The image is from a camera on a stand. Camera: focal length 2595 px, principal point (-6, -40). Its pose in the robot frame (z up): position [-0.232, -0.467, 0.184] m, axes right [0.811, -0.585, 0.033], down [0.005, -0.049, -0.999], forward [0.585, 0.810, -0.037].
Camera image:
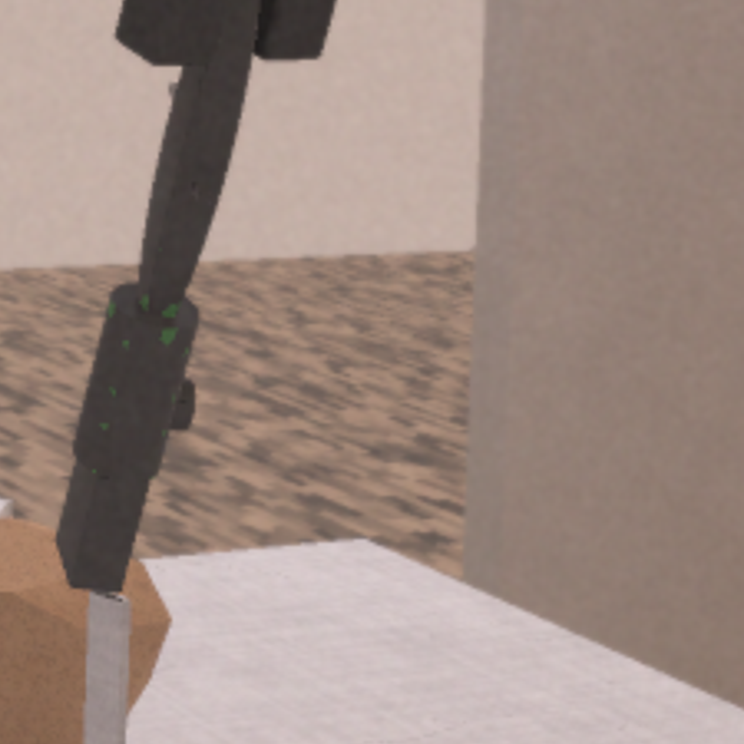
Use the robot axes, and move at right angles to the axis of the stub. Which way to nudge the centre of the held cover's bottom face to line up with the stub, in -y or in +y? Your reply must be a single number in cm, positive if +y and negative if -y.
-0.4
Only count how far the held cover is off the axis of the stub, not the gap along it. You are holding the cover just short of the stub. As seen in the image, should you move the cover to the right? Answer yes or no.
Yes
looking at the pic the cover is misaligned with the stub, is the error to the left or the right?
to the left
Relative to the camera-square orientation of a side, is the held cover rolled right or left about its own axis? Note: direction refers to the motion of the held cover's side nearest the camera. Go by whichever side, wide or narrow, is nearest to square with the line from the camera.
Right
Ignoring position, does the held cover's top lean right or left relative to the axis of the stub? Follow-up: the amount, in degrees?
Right, 11°
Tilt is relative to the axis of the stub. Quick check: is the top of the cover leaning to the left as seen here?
No.
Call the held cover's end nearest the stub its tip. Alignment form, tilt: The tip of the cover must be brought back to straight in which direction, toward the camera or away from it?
The tip must be brought back 16° toward the camera.
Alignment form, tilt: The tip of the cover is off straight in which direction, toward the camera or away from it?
The tip is off straight by 16° away from the camera.
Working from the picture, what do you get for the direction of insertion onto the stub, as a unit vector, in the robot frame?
[0.00, 0.00, -1.00]
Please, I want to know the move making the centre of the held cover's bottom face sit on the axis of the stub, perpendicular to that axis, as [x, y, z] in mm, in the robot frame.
[0.7, -4.0, 0.0]
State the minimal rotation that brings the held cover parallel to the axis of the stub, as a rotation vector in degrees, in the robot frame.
[-19, 1, 0]
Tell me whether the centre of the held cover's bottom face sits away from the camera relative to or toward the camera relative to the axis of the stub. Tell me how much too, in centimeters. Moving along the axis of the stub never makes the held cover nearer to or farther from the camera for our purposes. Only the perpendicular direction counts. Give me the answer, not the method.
Away, 0.3 cm
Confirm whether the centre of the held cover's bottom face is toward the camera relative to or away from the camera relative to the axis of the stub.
Away
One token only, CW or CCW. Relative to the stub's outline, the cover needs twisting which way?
CCW
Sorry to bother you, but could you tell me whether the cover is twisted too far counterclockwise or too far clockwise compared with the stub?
Clockwise
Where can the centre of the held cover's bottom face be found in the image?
(87, 566)
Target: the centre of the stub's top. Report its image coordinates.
(109, 593)
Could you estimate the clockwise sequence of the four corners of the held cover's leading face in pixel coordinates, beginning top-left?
(53, 539), (105, 544), (121, 594), (68, 589)
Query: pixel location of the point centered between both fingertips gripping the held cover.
(218, 49)
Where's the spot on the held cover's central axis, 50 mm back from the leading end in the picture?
(176, 225)
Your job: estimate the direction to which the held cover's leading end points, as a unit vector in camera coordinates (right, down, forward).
[-0.21, 0.93, 0.32]
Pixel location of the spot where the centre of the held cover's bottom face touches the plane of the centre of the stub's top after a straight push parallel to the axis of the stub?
(86, 586)
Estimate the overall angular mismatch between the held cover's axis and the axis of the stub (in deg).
20°
